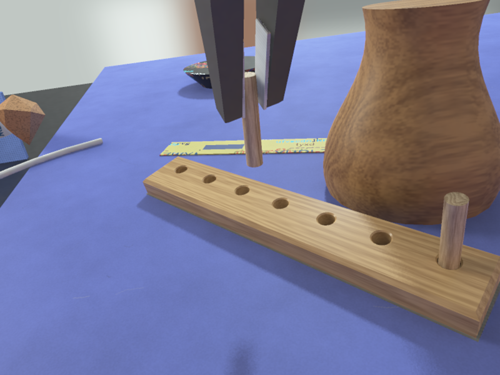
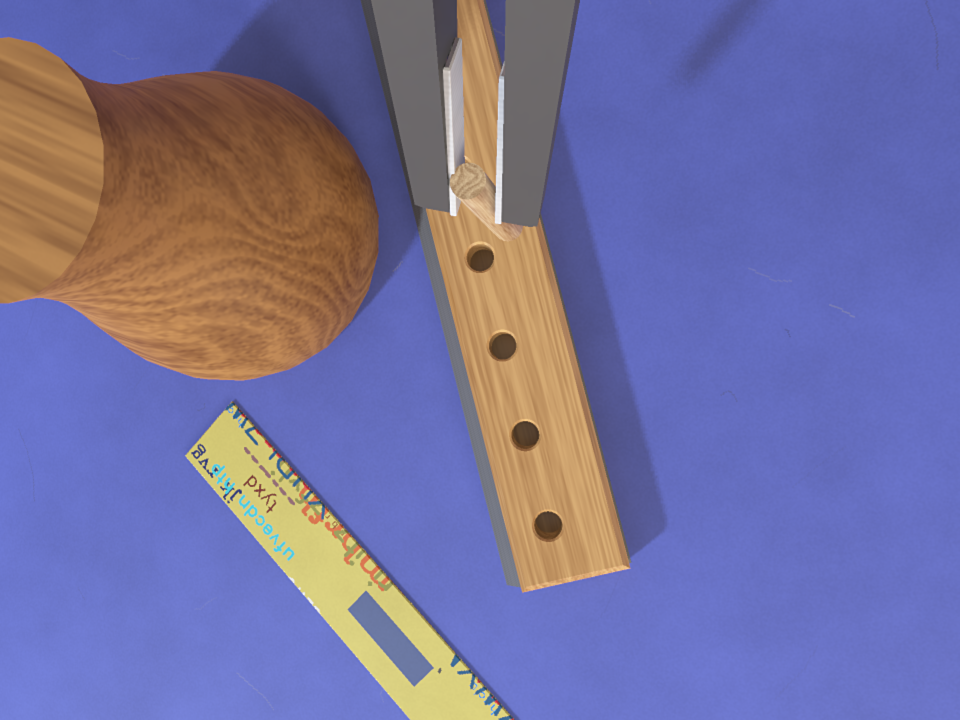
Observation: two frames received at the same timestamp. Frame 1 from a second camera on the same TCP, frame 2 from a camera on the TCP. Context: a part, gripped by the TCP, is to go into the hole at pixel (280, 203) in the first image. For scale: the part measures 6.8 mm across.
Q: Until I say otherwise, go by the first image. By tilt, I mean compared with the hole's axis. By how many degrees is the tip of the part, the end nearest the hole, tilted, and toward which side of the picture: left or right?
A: 7° to the left
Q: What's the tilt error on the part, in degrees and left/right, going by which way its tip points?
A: 7° left
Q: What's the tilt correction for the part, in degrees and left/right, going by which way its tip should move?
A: 7° right
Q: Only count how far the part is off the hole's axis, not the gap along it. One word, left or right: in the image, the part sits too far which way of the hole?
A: left
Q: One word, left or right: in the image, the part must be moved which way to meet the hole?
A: right
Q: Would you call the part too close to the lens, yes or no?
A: Yes
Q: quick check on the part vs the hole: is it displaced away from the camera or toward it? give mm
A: toward the camera, 6.7 mm
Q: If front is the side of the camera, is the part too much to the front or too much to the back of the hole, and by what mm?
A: Too much to the front, 6.7 mm.
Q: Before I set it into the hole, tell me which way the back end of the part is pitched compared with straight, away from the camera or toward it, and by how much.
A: Away from the camera by 3°
